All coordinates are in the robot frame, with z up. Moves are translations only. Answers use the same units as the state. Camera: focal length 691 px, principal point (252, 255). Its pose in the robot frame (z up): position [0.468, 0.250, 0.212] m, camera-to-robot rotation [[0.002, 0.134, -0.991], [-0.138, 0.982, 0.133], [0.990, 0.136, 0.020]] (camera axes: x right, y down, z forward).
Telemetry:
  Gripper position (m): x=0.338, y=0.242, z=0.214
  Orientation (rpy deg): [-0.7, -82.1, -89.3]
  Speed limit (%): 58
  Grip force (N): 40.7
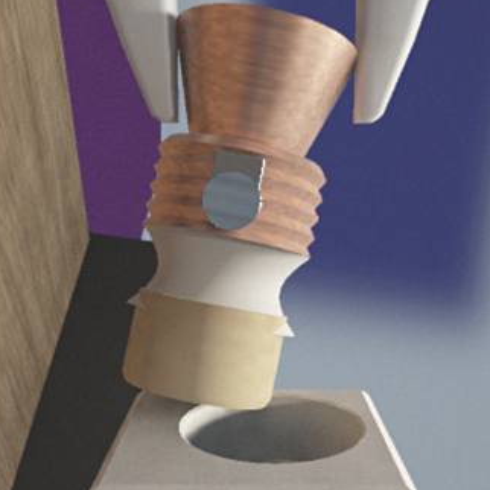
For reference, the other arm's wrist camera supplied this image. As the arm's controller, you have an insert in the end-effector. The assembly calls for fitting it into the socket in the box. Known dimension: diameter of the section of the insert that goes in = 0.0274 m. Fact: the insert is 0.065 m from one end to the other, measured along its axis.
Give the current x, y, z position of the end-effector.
x=0.338, y=0.242, z=0.214
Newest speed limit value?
58%
